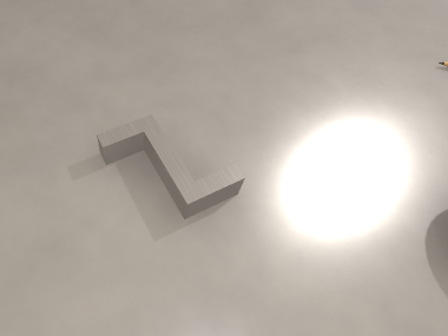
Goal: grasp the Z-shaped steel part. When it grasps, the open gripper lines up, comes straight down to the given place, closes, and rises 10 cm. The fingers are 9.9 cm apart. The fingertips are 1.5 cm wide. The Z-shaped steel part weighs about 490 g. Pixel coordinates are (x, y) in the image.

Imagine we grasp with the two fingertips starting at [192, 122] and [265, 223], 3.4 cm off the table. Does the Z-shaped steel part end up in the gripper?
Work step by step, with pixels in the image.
Way in: clear.
Between the pads: nothing. They close 0.7 cm short of it.
Answer: No
